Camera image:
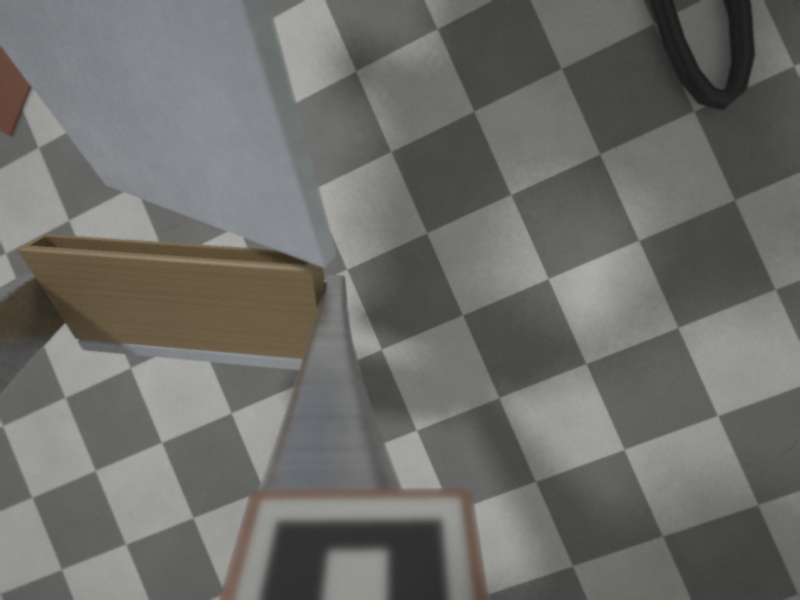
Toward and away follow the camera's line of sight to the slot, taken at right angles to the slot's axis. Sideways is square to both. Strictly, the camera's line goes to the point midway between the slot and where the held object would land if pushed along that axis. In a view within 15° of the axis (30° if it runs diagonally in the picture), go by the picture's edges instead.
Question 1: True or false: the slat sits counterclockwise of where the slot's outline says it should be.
False.

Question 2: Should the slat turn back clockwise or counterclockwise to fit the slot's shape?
counterclockwise

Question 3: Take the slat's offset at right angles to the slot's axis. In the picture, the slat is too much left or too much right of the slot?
Too much right

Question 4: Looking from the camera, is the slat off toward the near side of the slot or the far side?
Near side

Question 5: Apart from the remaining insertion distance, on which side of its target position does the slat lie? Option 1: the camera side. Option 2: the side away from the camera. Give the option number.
1

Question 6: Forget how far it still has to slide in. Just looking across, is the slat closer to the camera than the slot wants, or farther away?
closer

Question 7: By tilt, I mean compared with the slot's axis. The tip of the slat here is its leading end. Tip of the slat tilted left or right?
Right

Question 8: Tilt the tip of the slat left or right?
Left

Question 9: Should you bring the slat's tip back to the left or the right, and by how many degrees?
The left, 11°

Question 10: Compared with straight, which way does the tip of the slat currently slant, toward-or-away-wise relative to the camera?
Away from the camera
